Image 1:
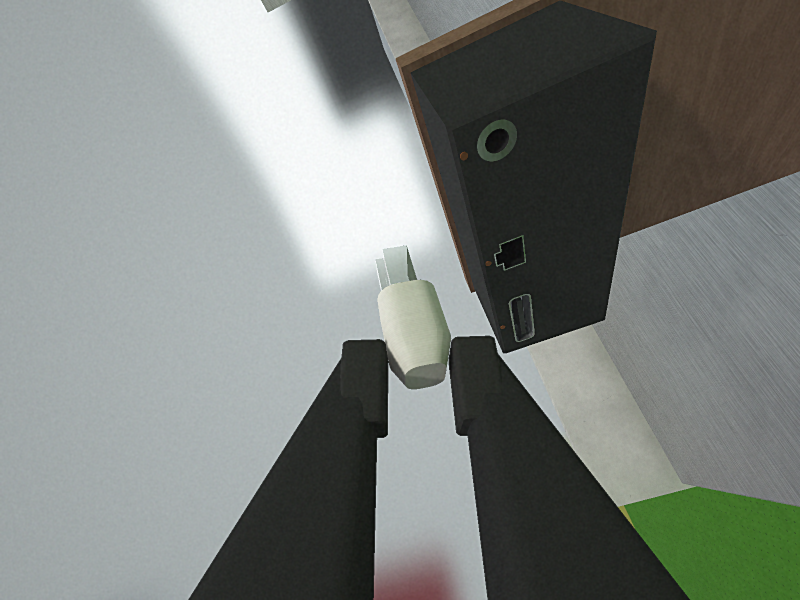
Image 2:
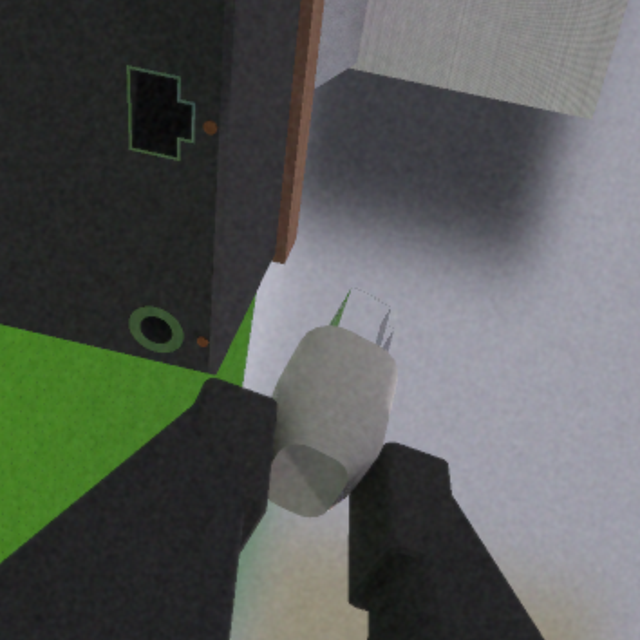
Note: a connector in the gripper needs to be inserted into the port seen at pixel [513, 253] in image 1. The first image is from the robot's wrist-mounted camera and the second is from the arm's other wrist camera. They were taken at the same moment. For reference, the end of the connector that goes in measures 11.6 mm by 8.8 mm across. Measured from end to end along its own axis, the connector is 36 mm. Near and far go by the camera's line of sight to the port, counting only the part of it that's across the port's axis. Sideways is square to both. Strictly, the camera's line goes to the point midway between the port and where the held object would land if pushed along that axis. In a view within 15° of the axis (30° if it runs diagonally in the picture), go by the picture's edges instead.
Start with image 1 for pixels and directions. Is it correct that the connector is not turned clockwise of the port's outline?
No
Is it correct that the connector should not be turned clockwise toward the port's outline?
Yes
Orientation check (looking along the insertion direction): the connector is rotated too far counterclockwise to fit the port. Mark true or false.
False
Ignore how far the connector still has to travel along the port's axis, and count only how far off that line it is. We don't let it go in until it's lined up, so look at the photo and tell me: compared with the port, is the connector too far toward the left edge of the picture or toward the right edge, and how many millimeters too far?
Toward the left edge, 32.9 mm
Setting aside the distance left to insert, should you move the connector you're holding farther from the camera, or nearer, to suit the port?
Farther
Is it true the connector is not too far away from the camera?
Yes
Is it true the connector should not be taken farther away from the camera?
No
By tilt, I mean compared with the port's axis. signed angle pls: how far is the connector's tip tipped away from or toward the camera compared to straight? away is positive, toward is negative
-4°
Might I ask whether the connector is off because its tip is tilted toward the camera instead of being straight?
Yes
